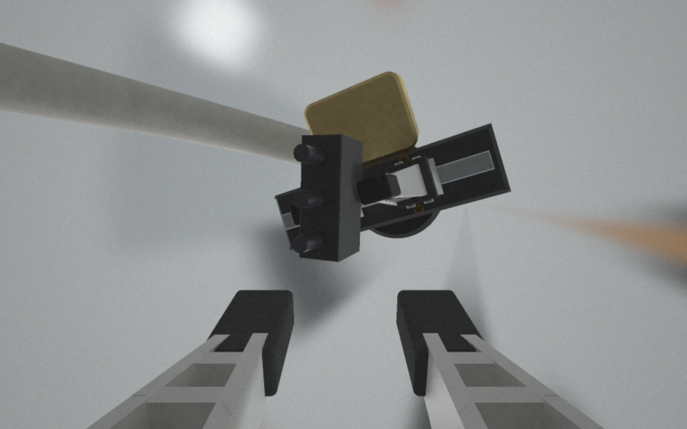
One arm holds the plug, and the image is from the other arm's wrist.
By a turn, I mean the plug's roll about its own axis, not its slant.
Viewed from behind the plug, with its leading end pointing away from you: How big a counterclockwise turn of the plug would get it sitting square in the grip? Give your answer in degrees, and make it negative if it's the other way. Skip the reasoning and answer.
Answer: -19
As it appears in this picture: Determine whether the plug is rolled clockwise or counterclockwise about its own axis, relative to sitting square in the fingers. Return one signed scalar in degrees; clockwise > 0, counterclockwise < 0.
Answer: +19
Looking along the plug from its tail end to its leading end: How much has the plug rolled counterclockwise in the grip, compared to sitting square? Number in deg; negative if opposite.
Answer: +19
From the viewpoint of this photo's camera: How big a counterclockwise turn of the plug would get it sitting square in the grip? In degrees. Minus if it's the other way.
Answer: +19
